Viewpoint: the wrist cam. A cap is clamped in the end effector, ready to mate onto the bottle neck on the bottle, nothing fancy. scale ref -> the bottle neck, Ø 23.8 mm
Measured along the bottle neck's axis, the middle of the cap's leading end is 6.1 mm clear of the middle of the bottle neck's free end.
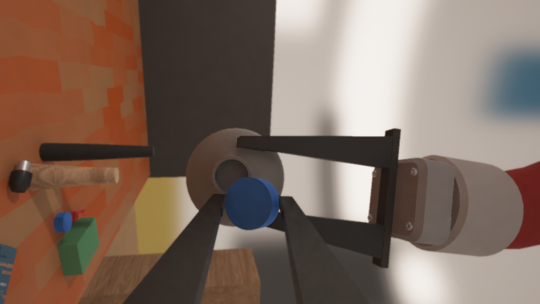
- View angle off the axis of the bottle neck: 4°

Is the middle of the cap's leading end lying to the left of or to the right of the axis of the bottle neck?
Right

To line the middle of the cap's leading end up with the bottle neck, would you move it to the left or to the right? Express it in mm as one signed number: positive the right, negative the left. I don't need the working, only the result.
-15

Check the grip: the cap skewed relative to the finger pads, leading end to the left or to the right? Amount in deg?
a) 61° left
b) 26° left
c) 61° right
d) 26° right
d

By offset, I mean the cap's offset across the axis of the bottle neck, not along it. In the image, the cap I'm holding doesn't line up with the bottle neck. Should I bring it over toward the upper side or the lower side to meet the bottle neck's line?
upper

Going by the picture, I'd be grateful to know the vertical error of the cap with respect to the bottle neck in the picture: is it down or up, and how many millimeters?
Down, 15 mm
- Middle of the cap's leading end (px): [256, 203]
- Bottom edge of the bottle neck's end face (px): [231, 195]
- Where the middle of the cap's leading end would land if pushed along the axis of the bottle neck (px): [256, 202]
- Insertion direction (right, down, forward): [0.00, 0.06, 1.00]
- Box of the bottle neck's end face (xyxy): [212, 156, 251, 195]
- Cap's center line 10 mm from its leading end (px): [248, 203]

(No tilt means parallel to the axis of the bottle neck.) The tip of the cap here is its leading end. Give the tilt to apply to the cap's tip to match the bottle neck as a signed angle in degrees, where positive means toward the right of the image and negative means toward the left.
-26°

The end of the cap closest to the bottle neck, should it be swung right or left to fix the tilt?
It should be swung left.
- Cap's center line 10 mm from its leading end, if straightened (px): [257, 204]
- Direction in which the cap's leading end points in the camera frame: [0.44, 0.10, 0.89]
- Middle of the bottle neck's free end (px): [231, 175]
